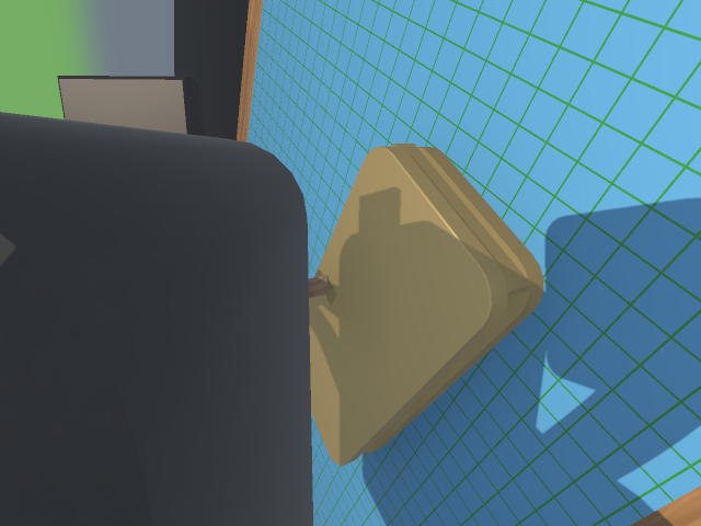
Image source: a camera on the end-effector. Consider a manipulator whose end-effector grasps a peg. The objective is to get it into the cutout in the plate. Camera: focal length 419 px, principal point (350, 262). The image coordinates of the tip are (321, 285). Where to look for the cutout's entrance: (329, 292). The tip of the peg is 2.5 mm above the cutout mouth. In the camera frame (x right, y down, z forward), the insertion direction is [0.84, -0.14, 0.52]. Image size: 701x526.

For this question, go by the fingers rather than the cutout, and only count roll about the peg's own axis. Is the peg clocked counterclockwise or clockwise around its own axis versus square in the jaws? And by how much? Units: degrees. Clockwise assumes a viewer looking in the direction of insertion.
Unclear from this view: probably between 1° counterclockwise and 29° counterclockwise. A closer look or another angle would help.

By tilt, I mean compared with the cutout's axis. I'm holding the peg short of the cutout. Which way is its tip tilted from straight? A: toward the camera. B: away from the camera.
B

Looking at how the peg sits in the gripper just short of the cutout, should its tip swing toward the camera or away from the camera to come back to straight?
Its tip should swing 15° toward the camera.

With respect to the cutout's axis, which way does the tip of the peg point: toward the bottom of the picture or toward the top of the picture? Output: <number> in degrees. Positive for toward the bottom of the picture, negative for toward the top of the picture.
-2

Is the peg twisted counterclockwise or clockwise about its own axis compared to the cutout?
Clockwise

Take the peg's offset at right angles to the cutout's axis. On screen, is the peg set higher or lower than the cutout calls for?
higher

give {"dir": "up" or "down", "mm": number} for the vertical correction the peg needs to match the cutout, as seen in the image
{"dir": "down", "mm": 3.6}
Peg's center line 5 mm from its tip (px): (313, 287)
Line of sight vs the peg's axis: 48°
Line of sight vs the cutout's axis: 62°
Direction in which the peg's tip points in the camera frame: [0.68, -0.13, 0.72]
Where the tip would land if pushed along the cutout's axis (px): (326, 284)
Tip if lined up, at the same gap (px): (323, 293)
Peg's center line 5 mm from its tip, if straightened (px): (311, 287)
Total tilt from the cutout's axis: 15°
